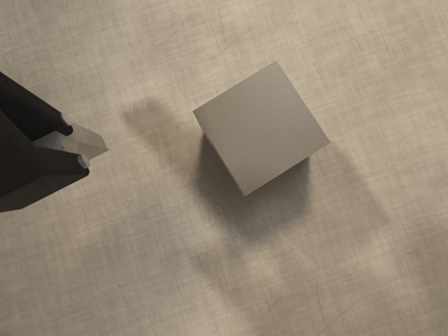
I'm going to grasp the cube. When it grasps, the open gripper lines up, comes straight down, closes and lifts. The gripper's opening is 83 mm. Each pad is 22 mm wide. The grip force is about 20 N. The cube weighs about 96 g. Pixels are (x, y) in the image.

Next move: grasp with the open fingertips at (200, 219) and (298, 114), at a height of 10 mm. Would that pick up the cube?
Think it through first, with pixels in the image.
Way in: clear.
The fingers overlap it by 37 mm from their tips.
Width at the pads: 53 mm
Once gripped, the pads press on it about 10° from head-on.
Weight: about 96 g
Center of mass: (258, 136), 8 mm horizontally from the middle of where it's gripped
The pads can hold that.
Answer: Yes.
